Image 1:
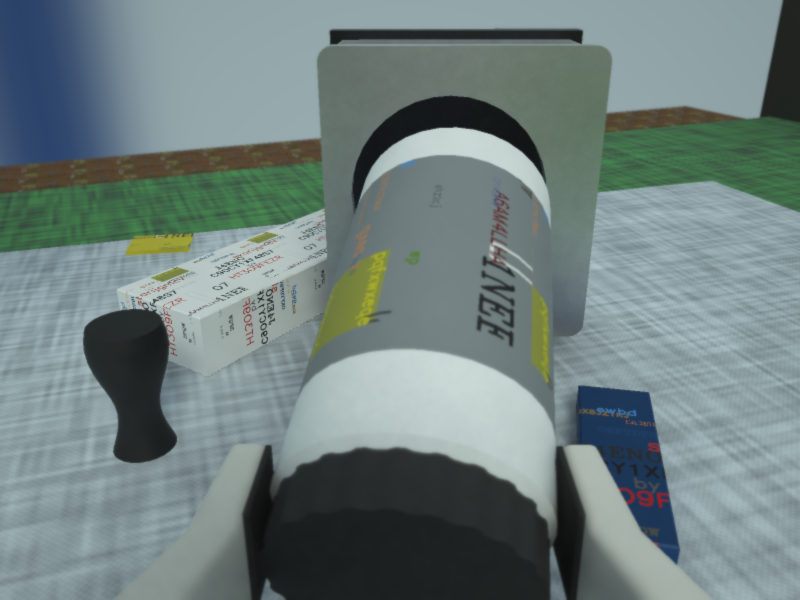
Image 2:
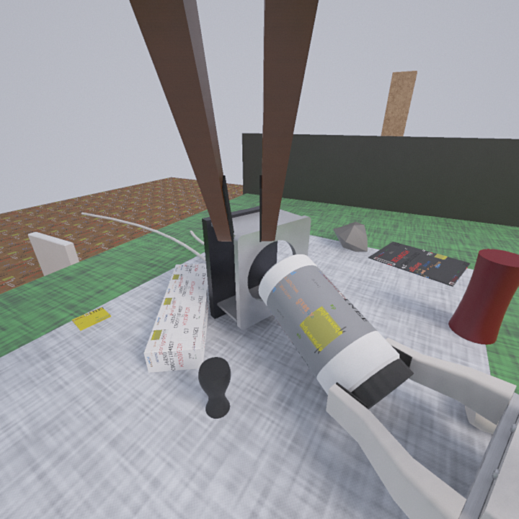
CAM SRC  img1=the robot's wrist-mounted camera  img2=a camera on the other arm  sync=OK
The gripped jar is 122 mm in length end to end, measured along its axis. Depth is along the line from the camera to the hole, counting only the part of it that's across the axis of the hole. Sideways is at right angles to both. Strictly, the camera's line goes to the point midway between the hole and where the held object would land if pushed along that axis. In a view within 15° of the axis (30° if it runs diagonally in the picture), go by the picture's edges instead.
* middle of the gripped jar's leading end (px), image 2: (284, 276)
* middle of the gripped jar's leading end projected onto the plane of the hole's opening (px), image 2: (274, 271)
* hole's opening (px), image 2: (273, 271)
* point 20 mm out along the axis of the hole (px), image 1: (451, 214)
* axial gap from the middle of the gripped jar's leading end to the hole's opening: 13.4 mm
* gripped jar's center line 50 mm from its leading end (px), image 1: (439, 319)
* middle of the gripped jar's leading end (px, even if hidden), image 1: (455, 207)
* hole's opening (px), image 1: (448, 195)
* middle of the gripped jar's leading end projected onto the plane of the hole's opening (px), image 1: (453, 195)
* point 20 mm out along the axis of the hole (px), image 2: (288, 280)
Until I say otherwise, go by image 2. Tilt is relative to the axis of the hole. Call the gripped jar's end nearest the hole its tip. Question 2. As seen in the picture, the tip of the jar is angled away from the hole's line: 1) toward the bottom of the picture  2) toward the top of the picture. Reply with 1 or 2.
2
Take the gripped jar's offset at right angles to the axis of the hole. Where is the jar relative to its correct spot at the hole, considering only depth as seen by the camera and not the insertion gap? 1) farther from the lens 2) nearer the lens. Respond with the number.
1
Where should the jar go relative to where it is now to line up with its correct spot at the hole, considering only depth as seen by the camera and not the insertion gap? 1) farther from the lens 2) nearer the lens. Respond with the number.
2
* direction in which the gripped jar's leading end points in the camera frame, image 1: [0.13, -0.68, 0.72]
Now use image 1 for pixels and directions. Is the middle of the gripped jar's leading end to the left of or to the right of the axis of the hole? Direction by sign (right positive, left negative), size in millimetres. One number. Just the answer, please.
+1.4
